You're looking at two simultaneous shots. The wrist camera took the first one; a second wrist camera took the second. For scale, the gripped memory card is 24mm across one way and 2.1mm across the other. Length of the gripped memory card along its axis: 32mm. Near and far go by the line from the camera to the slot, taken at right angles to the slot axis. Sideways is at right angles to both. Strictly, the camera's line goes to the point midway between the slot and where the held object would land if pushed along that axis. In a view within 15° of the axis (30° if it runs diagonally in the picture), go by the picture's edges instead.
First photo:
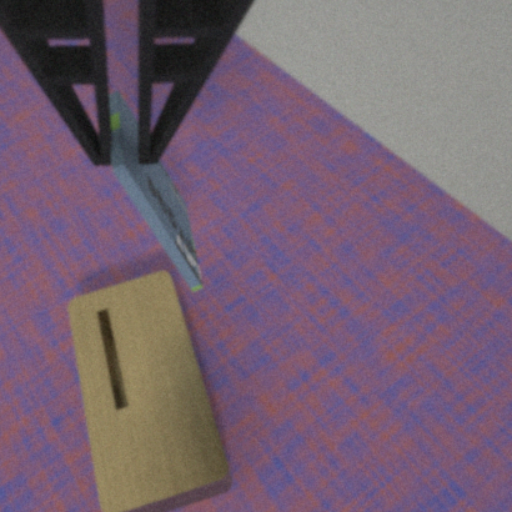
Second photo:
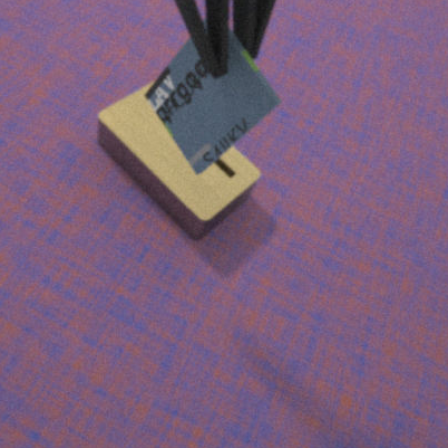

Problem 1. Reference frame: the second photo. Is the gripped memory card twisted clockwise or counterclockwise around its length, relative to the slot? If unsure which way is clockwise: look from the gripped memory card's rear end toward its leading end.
clockwise
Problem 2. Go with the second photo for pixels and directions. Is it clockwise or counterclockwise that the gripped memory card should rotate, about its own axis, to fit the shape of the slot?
counterclockwise
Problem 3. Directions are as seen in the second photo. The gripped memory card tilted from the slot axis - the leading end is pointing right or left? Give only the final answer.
left
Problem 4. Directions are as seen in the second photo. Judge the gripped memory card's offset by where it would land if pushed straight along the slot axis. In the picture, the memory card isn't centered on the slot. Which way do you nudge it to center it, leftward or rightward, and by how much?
Rightward, 10 mm
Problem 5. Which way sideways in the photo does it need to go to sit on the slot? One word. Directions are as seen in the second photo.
right
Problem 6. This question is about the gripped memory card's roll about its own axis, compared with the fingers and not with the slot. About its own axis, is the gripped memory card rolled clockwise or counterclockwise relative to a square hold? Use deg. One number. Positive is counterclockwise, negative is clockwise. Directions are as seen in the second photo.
2
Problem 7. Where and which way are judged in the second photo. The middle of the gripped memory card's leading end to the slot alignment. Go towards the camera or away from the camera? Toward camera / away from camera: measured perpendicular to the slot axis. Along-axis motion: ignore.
away
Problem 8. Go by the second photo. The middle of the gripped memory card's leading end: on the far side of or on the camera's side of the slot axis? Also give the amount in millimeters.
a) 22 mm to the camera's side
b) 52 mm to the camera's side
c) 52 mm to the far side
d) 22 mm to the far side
a
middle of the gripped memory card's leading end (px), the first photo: x=189, y=245
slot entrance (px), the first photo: x=111, y=356
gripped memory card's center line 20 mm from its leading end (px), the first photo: x=146, y=175
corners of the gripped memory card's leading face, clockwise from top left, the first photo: x=177, y=208, x=186, y=204, x=203, y=288, x=193, y=292
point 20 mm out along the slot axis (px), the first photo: x=90, y=321
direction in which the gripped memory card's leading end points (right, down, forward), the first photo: [0.42, 0.71, 0.56]
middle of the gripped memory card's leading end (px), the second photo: x=172, y=133
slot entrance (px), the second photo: x=206, y=150
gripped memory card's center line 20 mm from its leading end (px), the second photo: x=215, y=88
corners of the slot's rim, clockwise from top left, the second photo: x=176, y=128, x=183, y=123, x=236, y=173, x=230, y=178
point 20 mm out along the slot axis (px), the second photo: x=219, y=111
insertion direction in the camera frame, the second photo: [-0.23, 0.59, 0.77]
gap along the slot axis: 32 mm
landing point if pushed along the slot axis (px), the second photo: x=156, y=198
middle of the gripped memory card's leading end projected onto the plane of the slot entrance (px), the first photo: x=205, y=313
